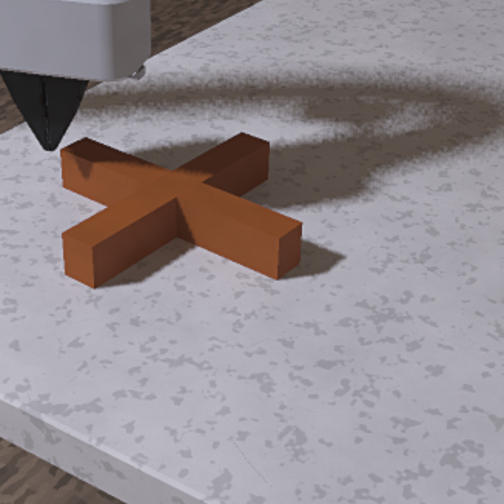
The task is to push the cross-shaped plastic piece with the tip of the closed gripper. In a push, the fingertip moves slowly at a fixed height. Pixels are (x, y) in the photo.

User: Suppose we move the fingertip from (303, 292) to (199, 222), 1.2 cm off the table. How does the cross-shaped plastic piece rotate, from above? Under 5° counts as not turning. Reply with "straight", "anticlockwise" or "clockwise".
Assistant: anticlockwise
